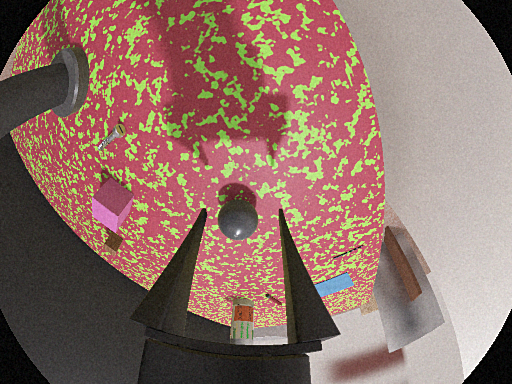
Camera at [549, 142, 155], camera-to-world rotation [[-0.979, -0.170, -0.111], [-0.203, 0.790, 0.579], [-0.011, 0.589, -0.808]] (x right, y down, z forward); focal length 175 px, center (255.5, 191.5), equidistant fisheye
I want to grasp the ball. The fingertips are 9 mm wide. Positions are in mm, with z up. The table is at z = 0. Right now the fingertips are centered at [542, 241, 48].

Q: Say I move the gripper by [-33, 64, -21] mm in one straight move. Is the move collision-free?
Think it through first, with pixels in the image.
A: Path of the gripper's tip: [241, 211] to [262, 242]
Height above the table: 48 mm to 27 mm
After 33 mm, a finger hits the ball at [222, 229].
Answer: No.

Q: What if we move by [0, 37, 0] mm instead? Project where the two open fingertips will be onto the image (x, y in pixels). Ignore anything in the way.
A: [206, 237] and [267, 239]

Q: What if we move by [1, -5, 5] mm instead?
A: [204, 210] and [279, 211]

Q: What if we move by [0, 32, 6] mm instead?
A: [204, 239] and [269, 241]

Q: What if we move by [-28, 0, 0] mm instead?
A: [238, 217] and [308, 216]
